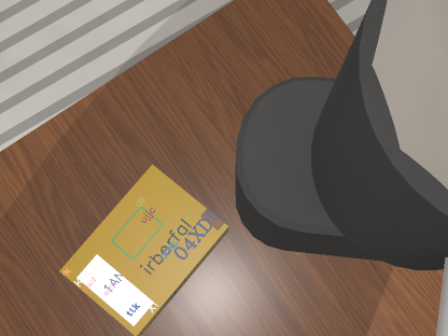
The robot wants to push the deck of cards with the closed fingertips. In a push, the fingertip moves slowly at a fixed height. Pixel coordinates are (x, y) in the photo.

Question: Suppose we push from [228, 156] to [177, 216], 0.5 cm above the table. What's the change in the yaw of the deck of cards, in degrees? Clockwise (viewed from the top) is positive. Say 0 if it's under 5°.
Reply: 0
